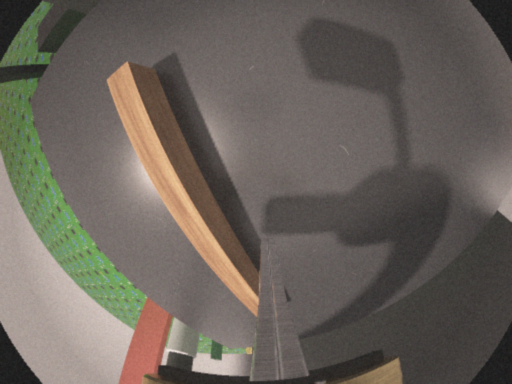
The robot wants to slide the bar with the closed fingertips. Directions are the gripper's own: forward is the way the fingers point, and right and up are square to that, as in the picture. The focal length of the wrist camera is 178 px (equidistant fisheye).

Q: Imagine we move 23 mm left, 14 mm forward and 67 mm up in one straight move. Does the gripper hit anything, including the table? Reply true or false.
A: false
